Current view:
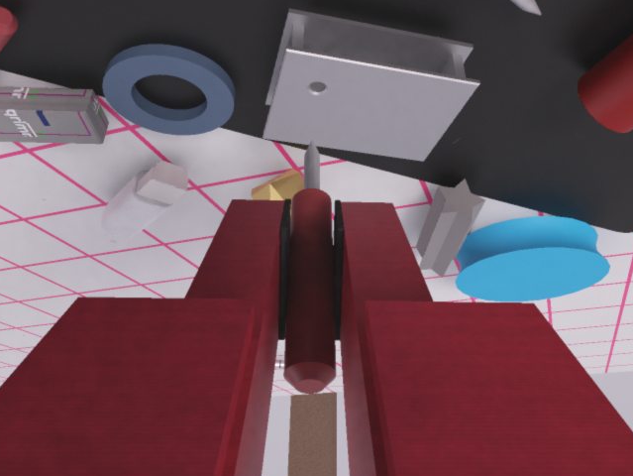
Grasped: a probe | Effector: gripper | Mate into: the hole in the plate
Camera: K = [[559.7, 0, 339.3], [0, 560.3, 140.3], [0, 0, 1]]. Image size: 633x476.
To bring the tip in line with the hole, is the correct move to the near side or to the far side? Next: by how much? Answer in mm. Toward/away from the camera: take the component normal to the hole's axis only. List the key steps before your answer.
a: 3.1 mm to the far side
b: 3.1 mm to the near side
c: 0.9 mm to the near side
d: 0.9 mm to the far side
Tip at (312, 141), hole at (317, 88)
Gap along the axis ≈ 18.1 mm
Pushed straight in, it lands at (313, 86)
Its miss has a component of 2.0 px to the near side
Scale that way ≈ 2.34 px/mm
Offset = 2.0 / 2.34 = 0.9 mm
Answer: d
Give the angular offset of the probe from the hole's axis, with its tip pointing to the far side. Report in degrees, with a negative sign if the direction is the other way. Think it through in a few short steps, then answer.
If it were straight, the probe would be seen about 56° from end-on
It's seen about 40° from end-on
Its tail end leans 56 - 40 = 16° to the near side, so its tip points to the far side
Answer: +16
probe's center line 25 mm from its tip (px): (311, 213)
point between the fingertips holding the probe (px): (311, 249)
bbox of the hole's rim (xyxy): [309, 83, 325, 93]
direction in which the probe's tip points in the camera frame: [-0.03, -0.64, 0.76]
